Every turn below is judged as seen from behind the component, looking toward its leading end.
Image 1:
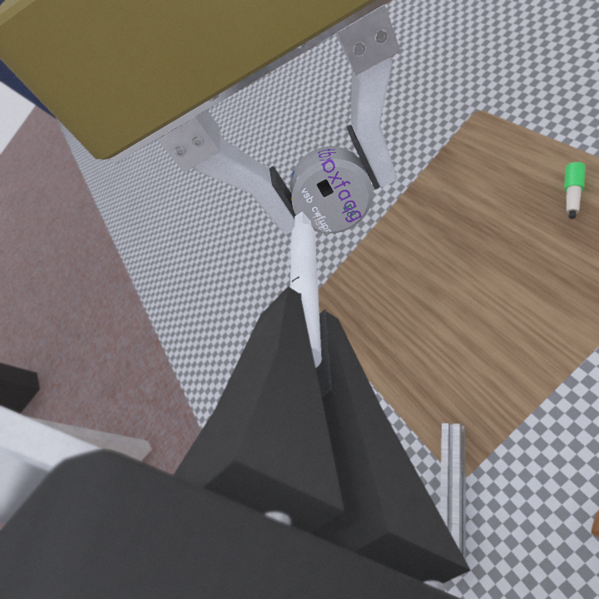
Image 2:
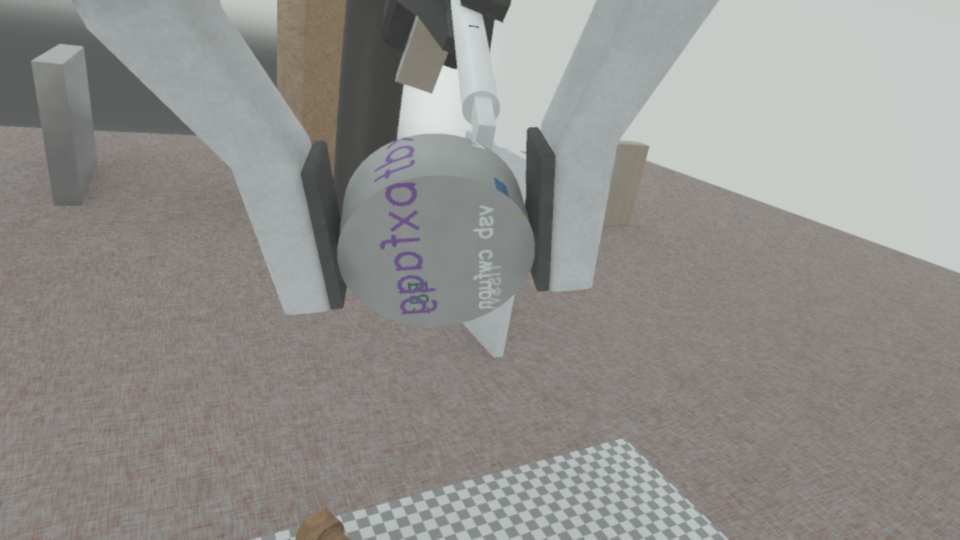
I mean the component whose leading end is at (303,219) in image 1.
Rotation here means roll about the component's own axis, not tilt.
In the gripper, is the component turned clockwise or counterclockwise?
clockwise
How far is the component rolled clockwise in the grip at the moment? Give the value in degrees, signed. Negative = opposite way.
13
